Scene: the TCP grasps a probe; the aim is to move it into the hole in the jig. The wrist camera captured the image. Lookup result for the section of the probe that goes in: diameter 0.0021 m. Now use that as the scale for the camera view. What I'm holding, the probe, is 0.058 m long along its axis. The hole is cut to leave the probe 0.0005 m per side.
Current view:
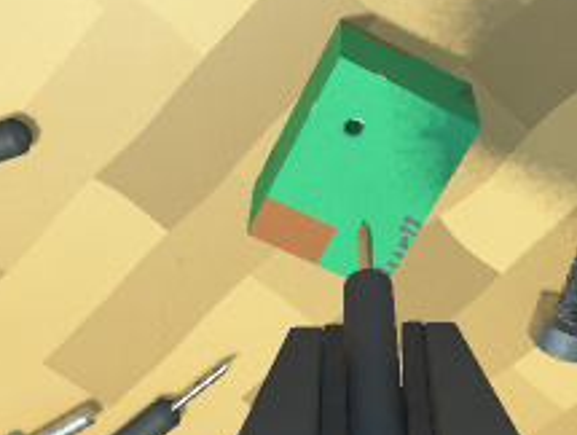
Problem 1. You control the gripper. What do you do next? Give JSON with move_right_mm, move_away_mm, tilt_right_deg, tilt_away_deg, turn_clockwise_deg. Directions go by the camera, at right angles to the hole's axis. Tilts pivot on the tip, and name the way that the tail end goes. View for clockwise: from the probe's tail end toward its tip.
{"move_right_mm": -1.3, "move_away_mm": -1.9, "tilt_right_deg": -1, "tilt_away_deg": -3, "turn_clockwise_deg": 0}
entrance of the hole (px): x=354, y=128
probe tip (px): x=363, y=221
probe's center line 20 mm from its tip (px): x=368, y=296
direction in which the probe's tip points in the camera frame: [-0.06, -0.58, 0.81]
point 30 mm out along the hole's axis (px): x=354, y=210
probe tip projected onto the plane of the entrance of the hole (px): x=361, y=139
